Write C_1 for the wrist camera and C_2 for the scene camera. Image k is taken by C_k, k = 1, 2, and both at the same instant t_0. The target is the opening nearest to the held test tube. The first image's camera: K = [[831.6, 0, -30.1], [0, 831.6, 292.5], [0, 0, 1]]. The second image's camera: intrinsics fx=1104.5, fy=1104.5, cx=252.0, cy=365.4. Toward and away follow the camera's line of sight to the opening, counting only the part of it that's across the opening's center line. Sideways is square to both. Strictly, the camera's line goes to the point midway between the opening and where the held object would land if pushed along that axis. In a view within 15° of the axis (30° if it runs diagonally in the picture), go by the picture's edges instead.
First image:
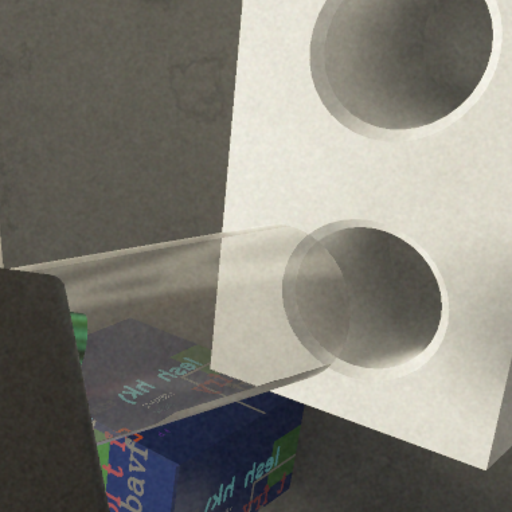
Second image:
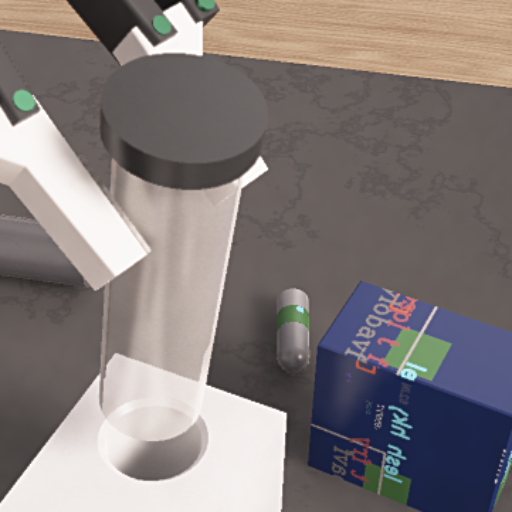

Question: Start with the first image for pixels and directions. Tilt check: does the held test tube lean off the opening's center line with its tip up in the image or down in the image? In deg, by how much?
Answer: 7.8° down

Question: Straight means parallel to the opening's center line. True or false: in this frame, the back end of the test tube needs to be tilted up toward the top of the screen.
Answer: False

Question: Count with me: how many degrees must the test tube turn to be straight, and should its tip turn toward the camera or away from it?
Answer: 5.5 degrees, away from the camera.

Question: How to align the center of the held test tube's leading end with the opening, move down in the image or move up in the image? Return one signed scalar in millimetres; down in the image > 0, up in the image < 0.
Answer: 6.2

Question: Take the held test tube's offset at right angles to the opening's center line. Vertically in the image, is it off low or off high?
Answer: High

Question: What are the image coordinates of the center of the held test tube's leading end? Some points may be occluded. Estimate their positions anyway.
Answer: (282, 302)

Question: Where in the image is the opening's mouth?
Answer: (359, 301)

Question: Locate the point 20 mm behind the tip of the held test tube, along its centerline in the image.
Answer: (204, 320)

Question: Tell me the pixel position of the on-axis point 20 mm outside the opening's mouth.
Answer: (307, 327)

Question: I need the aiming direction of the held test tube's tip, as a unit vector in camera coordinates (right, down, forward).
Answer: [0.85, -0.16, 0.50]

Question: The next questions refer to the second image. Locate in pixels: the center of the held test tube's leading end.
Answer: (150, 400)

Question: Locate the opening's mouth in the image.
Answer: (153, 438)

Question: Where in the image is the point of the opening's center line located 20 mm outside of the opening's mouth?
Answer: (149, 393)

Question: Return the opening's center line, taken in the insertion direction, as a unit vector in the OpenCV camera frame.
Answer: [-0.01, 0.69, 0.72]

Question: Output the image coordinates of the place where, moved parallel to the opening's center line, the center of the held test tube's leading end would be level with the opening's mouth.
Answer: (154, 454)

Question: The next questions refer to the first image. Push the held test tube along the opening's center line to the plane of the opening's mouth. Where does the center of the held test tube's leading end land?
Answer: (346, 272)
